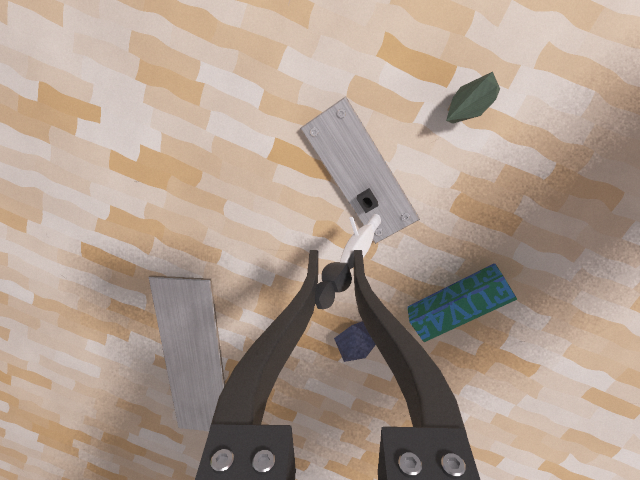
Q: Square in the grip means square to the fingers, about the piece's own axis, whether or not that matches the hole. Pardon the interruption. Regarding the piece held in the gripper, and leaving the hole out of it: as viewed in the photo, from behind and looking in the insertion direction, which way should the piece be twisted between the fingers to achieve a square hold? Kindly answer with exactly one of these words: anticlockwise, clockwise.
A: clockwise

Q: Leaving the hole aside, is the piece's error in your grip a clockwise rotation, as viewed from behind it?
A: No

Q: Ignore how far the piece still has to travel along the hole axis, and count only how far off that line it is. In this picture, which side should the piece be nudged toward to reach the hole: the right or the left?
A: It should be nudged toward the left.

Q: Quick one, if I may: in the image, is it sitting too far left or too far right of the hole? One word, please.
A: right

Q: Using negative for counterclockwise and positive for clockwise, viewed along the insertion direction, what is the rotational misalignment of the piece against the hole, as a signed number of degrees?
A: +19°

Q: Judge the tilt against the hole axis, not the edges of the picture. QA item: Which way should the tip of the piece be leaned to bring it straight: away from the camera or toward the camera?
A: The tip should be leaned 16° away from the camera.

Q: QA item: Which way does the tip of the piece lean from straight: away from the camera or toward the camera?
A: The tip leans 16° toward the camera.

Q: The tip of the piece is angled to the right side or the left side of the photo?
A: It is angled to the right side.

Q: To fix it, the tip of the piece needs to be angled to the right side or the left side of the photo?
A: It needs to be angled to the left side.
